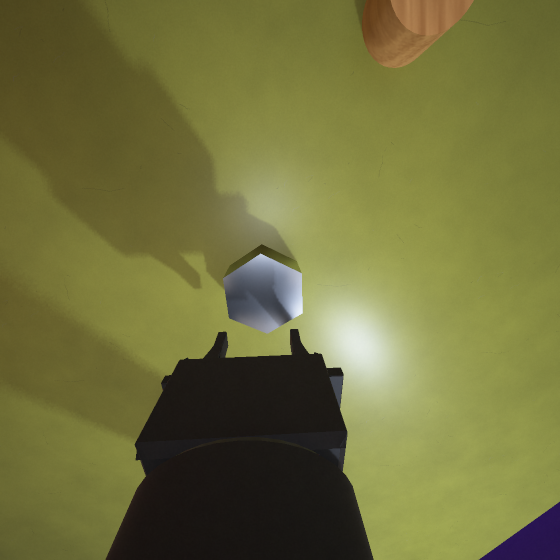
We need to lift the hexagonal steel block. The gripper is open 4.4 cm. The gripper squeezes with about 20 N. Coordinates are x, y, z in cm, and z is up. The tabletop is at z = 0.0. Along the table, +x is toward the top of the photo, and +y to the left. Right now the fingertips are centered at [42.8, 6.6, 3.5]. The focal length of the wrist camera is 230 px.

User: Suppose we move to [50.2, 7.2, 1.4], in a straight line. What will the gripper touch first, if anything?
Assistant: The hexagonal steel block

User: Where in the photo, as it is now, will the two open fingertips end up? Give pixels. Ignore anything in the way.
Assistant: [214, 227] and [280, 226]

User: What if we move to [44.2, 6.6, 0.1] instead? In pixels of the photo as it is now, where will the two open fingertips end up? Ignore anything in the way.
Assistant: [233, 298] and [286, 297]

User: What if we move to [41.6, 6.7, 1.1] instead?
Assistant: [232, 333] and [285, 331]
